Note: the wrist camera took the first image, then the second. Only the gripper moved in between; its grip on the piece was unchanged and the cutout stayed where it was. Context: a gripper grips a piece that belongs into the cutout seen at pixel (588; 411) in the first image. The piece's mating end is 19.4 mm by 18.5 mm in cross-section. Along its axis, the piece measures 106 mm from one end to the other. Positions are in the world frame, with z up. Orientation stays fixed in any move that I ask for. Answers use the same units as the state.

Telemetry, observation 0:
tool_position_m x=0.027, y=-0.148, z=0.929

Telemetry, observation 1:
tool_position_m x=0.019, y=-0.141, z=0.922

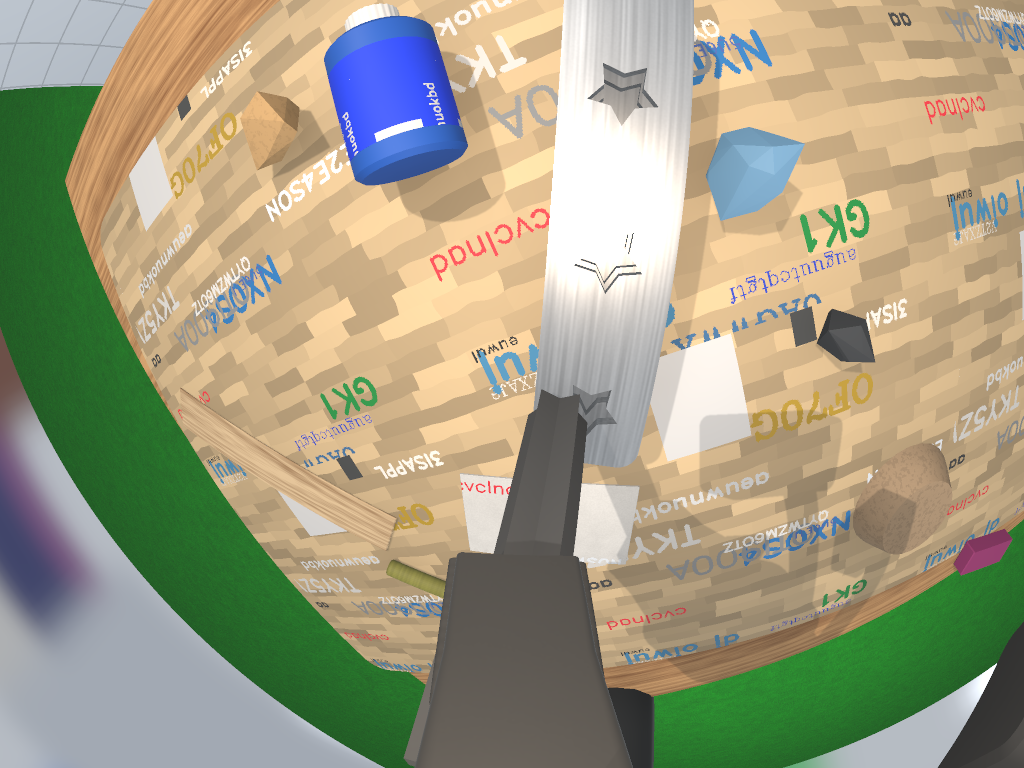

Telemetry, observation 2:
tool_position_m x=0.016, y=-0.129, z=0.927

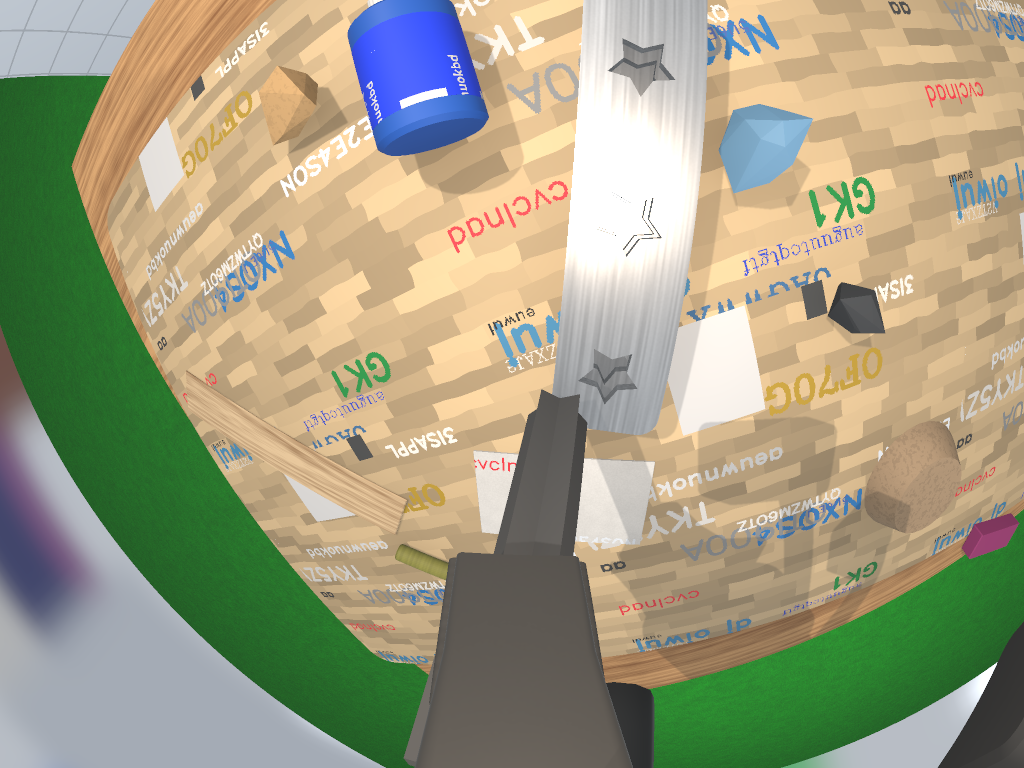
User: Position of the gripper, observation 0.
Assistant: x=0.027, y=-0.148, z=0.929
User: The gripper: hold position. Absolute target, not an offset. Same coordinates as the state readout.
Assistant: x=0.016, y=-0.129, z=0.927
